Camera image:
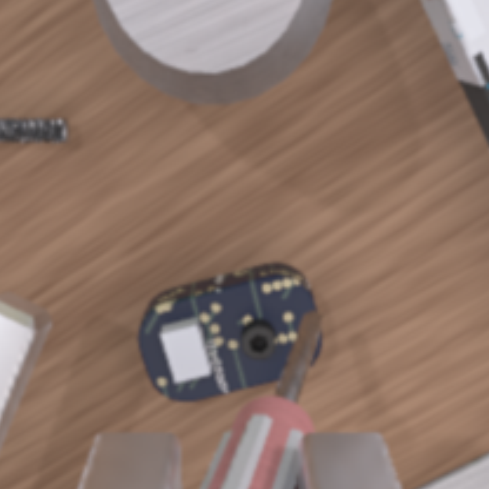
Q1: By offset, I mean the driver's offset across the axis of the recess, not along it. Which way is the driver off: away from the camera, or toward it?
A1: toward

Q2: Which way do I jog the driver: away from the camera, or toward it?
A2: away

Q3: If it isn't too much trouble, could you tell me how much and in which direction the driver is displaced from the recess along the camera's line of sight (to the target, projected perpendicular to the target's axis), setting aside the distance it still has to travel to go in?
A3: 8.1 mm toward the camera

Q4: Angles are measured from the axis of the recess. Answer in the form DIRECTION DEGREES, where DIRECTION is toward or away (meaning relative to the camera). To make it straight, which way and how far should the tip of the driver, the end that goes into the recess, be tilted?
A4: away 5

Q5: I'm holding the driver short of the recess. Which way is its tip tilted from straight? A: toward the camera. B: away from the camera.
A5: A

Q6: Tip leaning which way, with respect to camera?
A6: Toward the camera.

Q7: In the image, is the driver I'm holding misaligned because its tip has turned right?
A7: Yes

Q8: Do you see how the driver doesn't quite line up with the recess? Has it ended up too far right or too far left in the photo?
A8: It's ended up too far right.
